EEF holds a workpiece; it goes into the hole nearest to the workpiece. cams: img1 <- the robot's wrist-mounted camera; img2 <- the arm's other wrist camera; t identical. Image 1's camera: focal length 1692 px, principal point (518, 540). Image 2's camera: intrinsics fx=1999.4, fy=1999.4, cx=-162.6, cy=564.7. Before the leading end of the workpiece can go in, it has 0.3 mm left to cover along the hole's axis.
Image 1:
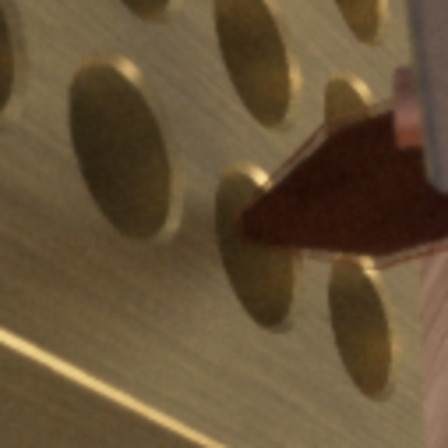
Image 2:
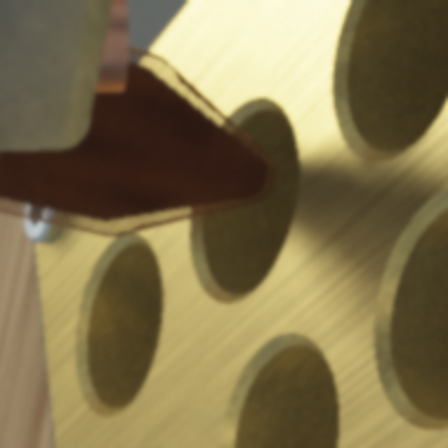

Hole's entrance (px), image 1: (261, 247)
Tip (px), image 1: (244, 229)
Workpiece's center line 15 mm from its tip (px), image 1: (369, 190)
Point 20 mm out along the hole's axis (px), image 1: (436, 204)
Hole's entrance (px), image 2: (242, 201)
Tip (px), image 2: (263, 179)
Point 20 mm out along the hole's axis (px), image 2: (34, 165)
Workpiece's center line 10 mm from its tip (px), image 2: (165, 155)
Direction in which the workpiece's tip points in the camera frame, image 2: [0.90, 0.12, 0.42]
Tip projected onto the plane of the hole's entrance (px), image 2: (266, 180)
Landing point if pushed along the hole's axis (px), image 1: (241, 229)

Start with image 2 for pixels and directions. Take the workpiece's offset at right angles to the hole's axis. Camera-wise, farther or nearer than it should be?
Nearer

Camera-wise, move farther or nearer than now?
Farther

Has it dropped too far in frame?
No

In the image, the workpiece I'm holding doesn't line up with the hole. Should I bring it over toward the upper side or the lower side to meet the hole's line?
lower

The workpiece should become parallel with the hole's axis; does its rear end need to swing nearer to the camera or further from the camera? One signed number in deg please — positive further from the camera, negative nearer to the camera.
4

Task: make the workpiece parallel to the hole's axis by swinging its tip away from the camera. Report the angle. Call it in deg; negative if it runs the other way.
-4

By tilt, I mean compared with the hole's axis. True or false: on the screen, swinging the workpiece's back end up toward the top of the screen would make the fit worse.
True

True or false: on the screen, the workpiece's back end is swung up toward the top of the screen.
True
